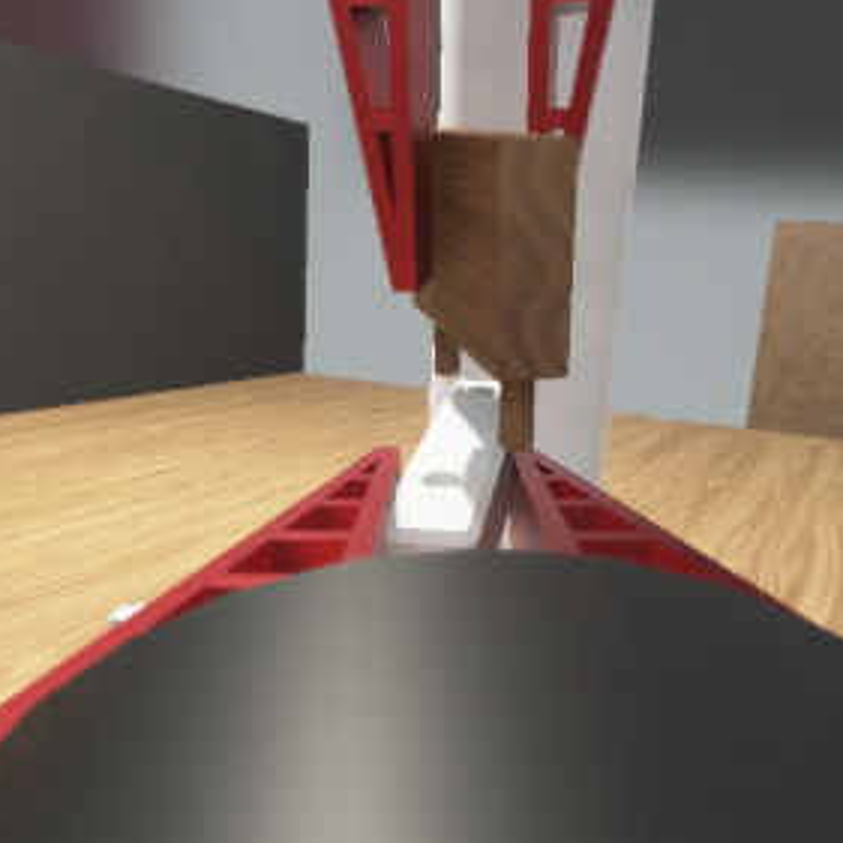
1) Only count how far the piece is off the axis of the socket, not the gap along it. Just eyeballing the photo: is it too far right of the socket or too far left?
It's too far right.

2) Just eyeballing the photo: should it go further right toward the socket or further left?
It should go further left.

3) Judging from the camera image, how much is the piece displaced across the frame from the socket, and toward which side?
2.5 mm toward the right

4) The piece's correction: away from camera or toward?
Toward the camera.

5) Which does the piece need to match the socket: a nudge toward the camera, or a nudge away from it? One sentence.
It needs a nudge toward the camera.
